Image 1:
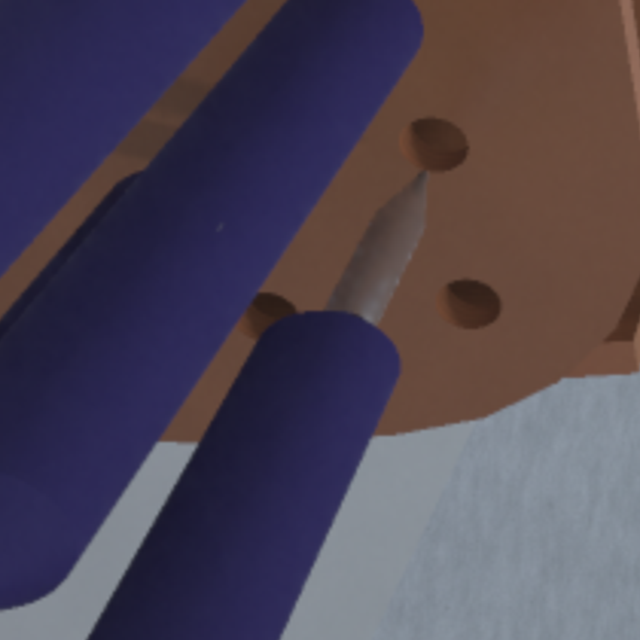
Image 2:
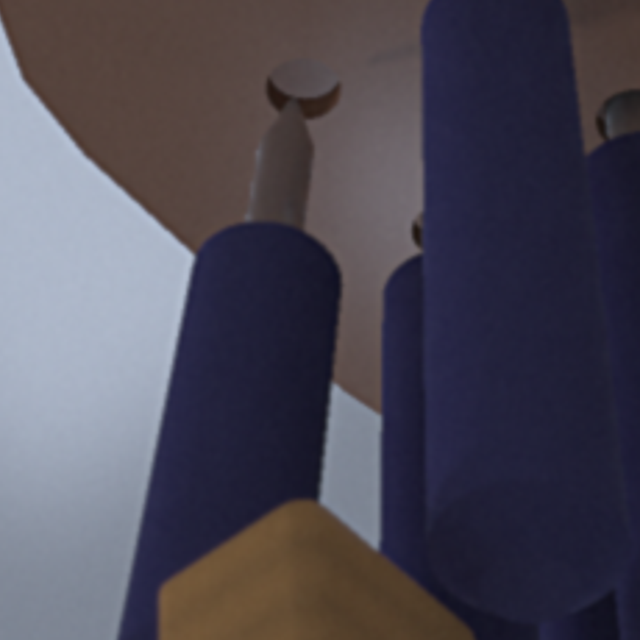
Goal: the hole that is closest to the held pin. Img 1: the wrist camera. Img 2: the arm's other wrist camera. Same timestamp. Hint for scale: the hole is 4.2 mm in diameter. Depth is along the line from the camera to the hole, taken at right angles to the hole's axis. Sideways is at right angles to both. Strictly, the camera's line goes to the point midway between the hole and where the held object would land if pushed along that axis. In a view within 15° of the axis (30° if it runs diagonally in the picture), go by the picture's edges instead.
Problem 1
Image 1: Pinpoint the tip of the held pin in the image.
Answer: (424, 173)
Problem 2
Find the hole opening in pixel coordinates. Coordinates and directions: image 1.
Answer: (433, 145)
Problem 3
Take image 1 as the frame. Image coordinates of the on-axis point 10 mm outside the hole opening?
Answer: (369, 252)
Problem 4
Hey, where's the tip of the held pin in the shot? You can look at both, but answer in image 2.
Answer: (294, 101)
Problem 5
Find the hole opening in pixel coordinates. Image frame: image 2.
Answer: (303, 89)
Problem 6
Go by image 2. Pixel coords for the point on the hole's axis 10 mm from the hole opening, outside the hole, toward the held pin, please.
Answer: (295, 201)
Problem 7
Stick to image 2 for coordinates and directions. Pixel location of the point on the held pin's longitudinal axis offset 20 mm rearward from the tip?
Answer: (256, 345)
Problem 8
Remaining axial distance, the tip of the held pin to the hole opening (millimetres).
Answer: 1.9 mm
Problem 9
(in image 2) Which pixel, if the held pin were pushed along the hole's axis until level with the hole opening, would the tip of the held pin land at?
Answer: (295, 81)
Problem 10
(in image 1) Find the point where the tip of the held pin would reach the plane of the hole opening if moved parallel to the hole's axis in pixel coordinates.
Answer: (435, 154)
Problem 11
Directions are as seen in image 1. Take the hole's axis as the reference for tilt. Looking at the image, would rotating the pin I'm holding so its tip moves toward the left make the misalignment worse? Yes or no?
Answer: Yes
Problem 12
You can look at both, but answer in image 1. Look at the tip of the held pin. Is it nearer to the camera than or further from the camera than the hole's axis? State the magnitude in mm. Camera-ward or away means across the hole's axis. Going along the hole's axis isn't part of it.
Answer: Further, 0.6 mm
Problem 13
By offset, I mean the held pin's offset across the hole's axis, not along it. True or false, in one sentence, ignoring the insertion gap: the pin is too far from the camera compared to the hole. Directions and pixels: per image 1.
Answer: True, it is too far from the camera.
